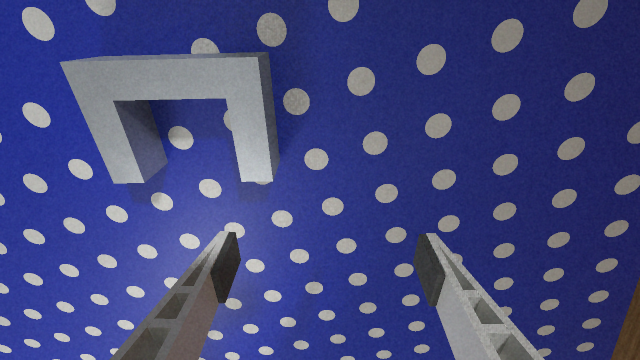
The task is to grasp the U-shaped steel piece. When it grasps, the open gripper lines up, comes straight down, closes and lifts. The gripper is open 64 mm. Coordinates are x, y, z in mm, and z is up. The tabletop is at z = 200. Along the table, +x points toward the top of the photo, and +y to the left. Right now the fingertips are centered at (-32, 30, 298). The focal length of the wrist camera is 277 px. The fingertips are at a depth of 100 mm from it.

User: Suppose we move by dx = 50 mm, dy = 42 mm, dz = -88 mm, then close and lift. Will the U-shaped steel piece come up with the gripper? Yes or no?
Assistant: No

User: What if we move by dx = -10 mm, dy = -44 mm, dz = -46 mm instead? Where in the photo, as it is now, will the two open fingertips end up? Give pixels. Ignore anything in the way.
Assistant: (349, 199) and (472, 200)

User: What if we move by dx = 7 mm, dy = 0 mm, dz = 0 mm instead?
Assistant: (237, 230) and (420, 232)
